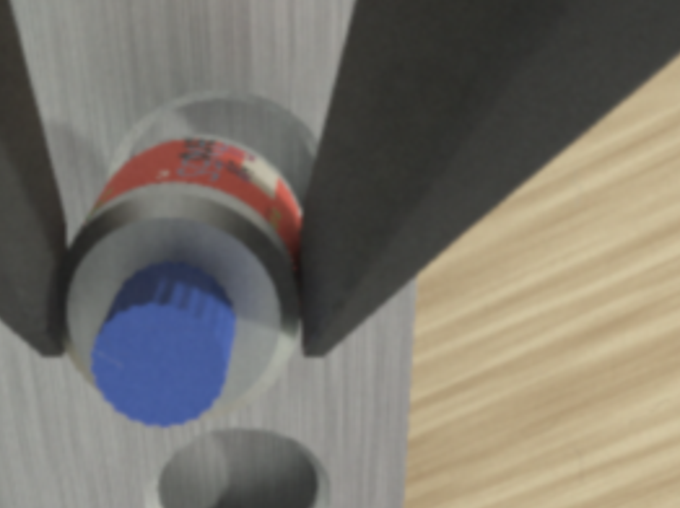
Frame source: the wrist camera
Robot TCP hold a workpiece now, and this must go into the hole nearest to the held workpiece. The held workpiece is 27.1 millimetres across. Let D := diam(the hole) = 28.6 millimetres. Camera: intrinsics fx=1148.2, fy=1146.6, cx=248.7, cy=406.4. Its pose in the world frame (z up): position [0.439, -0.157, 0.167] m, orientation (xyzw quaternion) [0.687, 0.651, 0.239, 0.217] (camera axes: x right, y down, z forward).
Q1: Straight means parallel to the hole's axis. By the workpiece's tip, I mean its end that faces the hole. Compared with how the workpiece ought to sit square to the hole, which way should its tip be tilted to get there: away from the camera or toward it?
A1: Toward it

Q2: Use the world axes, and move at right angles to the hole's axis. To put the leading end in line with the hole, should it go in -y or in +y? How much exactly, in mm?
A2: 2.8 mm +y

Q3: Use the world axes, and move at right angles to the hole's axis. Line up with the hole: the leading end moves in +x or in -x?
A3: +x

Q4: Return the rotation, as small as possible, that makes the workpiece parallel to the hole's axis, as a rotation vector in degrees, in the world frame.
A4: [-6, 11, 0]

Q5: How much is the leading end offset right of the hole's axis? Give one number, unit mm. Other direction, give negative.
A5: -2.9

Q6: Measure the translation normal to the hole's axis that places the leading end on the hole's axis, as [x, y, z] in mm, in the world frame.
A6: [3.7, 2.8, 0.0]

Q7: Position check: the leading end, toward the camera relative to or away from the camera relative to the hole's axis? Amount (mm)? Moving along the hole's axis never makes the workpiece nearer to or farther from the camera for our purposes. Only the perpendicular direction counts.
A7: 3.6 mm toward

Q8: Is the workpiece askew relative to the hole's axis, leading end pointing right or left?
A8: Right

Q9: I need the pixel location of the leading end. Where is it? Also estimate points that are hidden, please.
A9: [200, 234]

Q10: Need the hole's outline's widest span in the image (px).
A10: 198

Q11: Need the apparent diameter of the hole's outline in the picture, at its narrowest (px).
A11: 178

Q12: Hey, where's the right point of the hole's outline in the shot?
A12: [319, 195]

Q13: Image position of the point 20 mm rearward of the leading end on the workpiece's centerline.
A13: [183, 290]

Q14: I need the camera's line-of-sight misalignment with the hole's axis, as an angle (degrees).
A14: 27.3

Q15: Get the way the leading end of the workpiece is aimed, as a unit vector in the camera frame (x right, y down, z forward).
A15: [0.07, -0.46, 0.89]

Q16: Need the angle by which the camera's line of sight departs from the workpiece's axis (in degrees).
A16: 19.6

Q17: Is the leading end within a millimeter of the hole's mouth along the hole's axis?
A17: No

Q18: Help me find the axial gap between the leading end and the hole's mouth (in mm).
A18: 16.7

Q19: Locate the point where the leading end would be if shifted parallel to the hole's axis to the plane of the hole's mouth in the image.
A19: [199, 176]

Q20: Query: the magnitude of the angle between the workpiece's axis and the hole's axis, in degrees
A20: 12.2
